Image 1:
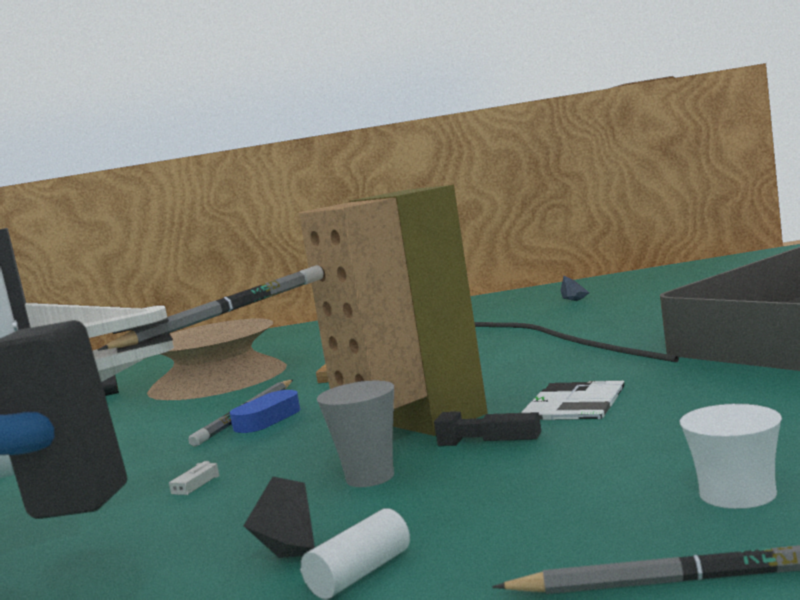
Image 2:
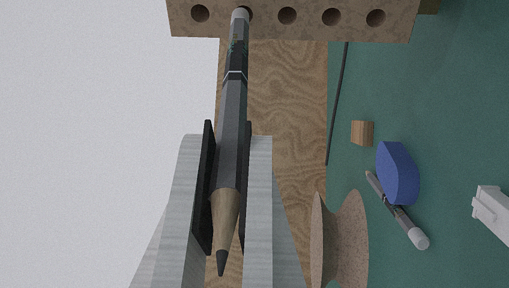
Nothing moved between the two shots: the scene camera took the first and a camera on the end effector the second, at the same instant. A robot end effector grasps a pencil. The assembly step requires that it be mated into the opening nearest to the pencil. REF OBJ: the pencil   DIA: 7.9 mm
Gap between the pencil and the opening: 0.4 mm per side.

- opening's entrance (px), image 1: [321, 274]
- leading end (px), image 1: [319, 271]
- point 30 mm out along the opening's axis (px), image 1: [274, 285]
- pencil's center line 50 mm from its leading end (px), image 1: [245, 297]
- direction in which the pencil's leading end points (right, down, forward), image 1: [0.70, -0.28, 0.66]
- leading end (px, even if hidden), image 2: [240, 15]
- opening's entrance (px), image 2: [243, 14]
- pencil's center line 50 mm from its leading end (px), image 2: [236, 64]
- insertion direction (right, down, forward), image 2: [0.05, -0.67, 0.74]
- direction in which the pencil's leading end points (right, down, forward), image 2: [-0.01, -0.60, 0.80]
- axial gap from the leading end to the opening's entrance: 0.4 mm
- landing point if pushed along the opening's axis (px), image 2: [240, 15]
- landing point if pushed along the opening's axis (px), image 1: [320, 271]
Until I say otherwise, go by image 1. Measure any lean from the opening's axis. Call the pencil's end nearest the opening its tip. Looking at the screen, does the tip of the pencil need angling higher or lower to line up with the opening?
Lower
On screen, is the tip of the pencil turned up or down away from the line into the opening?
up
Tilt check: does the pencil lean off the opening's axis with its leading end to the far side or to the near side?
far side
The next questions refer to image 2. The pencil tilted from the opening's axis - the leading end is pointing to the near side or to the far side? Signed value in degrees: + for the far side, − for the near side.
6
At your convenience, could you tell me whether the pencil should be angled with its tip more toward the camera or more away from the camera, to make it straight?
Toward
